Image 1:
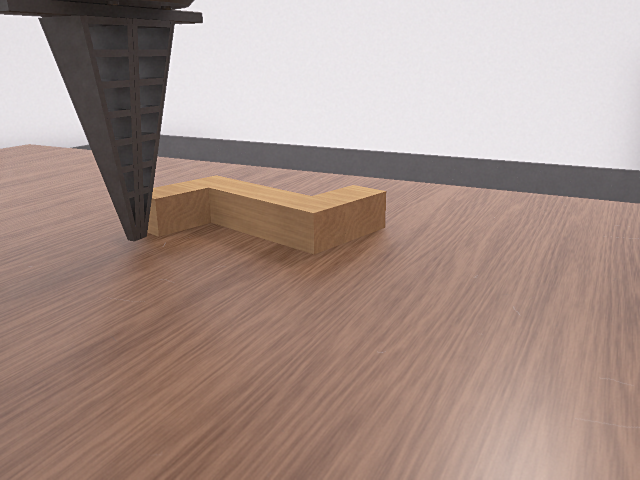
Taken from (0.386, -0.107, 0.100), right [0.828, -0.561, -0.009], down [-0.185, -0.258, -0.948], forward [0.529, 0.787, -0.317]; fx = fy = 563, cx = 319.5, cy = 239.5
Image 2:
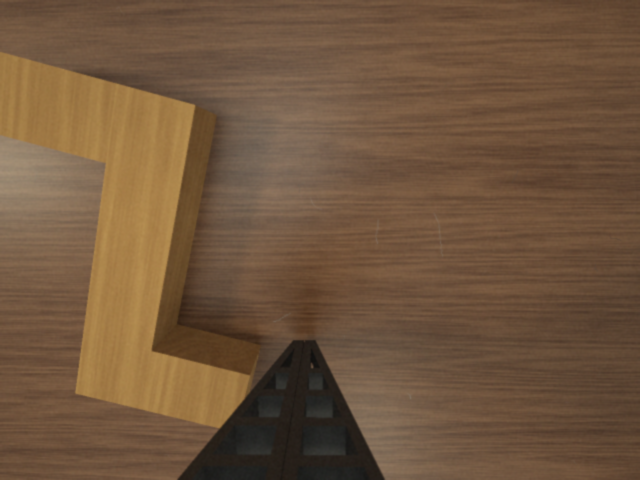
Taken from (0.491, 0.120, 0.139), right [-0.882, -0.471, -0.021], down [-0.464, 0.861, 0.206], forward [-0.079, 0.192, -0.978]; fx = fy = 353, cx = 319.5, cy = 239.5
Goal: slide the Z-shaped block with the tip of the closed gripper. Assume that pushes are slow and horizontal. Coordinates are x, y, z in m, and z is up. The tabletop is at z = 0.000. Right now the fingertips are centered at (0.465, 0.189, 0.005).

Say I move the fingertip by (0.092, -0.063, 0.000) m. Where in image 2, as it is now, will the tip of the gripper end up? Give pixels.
(159, 89)

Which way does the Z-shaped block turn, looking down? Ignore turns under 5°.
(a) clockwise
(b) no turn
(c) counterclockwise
c
